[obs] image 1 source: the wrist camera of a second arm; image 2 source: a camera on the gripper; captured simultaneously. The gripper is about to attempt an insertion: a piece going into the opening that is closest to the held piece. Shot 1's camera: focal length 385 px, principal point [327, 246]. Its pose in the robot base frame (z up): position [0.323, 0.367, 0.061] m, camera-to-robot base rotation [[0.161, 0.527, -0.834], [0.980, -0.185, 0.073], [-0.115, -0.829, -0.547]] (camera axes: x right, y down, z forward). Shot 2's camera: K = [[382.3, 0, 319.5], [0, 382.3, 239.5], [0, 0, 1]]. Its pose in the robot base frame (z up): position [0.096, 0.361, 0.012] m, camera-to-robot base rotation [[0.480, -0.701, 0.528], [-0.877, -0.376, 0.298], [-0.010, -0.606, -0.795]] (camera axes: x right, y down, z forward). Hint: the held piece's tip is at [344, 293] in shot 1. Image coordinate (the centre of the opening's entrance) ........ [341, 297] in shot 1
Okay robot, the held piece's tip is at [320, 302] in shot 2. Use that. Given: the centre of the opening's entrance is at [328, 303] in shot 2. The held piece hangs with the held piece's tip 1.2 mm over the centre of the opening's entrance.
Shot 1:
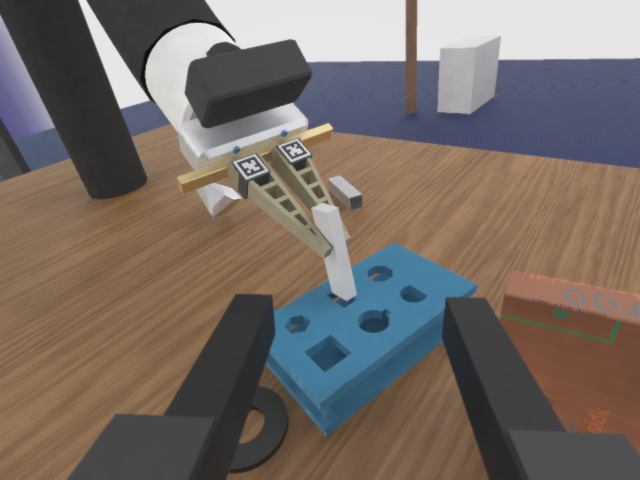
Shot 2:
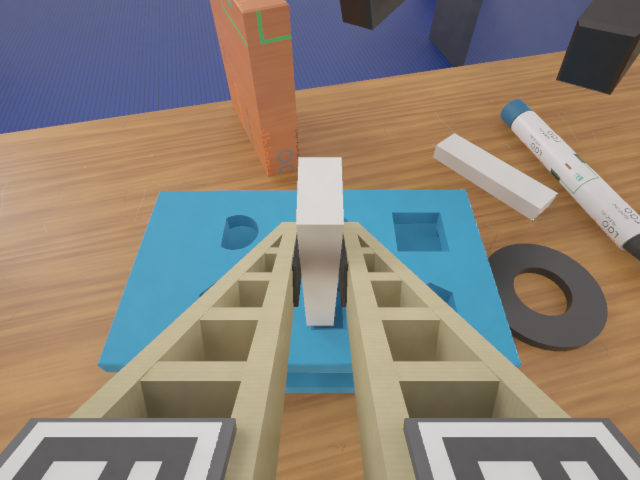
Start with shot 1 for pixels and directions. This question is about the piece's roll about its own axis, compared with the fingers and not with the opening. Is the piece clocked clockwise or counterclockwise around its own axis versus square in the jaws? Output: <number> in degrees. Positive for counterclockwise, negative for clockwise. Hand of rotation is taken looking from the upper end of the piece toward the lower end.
0
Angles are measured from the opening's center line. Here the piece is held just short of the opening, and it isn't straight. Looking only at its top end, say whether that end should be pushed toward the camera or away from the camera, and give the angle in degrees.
Toward the camera, 6°
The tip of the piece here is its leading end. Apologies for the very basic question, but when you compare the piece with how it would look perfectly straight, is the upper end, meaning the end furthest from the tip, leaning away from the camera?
Yes
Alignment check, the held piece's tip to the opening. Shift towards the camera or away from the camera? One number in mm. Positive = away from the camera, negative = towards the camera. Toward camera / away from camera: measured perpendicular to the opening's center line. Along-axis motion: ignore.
-1.6
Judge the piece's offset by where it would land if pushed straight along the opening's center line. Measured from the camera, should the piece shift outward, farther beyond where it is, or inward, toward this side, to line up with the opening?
Inward
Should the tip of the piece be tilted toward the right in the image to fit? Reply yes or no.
no
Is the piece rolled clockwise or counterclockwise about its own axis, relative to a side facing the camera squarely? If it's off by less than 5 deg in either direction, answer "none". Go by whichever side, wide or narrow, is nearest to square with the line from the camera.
counterclockwise
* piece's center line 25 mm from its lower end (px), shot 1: [336, 258]
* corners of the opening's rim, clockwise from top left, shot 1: [327, 294], [338, 287], [355, 299], [343, 307]
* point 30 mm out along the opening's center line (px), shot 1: [336, 256]
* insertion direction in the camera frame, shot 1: [0.12, 0.83, 0.55]
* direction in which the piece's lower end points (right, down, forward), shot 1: [0.21, 0.87, 0.45]
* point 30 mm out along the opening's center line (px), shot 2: [329, 245]
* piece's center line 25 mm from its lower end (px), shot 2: [320, 267]
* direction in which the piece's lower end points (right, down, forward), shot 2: [0.00, 0.49, 0.87]
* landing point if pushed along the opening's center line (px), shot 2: [320, 303]
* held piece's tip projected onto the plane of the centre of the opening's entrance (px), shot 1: [344, 295]
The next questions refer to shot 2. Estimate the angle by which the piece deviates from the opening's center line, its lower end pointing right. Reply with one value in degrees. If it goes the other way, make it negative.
-1
